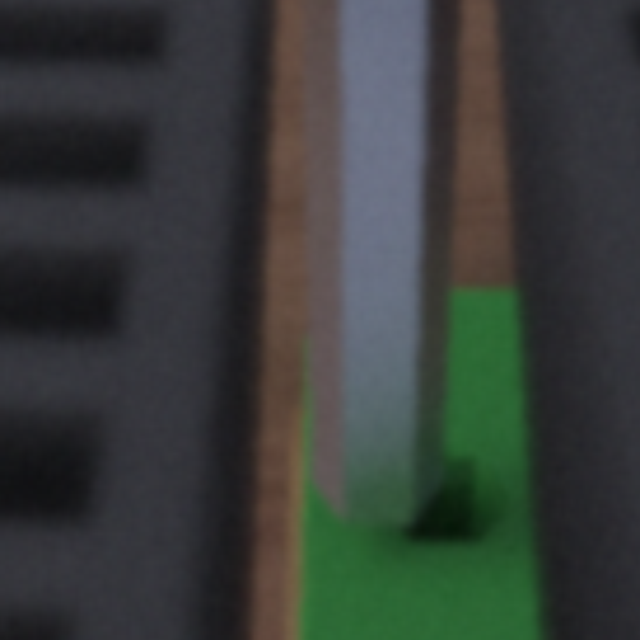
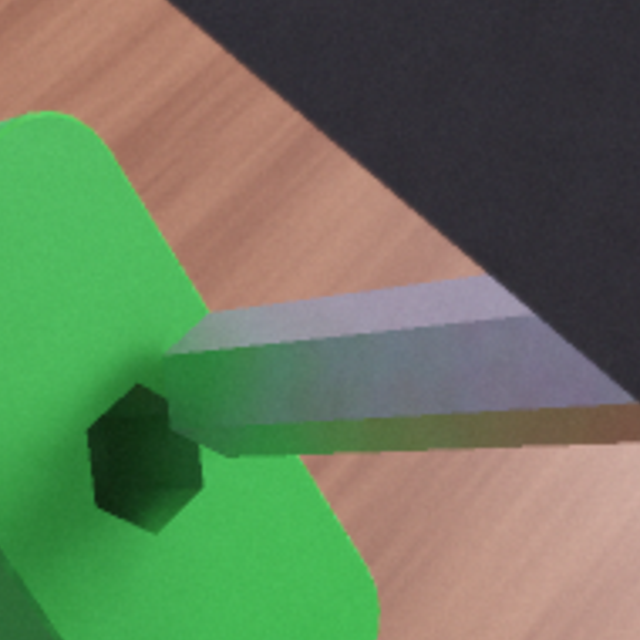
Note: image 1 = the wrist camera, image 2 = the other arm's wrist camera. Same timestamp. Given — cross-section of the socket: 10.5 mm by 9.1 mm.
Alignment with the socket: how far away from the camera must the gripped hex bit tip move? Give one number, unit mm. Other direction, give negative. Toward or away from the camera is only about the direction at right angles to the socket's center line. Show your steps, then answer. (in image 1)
Image 1: tip at (377, 485), socket at (444, 498)
Image 2: tip at (212, 385), socket at (146, 459)
Let g be the gap along the axis, d the offset away from image 1's camera, and s the offset to the right in image 1
s ≈ -5.1 mm
In image 1 it looks 0.8 mm out along the axis: 0.66 g + 0.75 d + 0.02 s = 0.8
In image 2 it looks -4.9 mm across the axis (down is positive): 0.82 d + 0.57 s = -4.9
Solving: g = 4.1 mm, d = -2.4 mm
Answer: +2.4
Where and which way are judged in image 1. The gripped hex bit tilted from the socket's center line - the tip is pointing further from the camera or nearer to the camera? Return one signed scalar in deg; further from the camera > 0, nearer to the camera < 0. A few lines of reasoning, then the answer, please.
Tip at (377, 485)
30 mm back along its center line: (380, 180)
If it were straight, that would be at (380, 177)
The difference has a component of 3.3 px nearer to the camera
At about 9.8 px/mm, that's 3.3 / 9.8 = 0.3 mm
Its back end leans asin(0.3 / 30) = 1° that way, so its tip points further from the camera
Answer: +1
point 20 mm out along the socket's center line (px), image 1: (452, 310)
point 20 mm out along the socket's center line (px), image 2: (333, 455)
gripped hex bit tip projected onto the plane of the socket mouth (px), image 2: (178, 388)
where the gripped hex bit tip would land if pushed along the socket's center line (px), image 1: (377, 520)
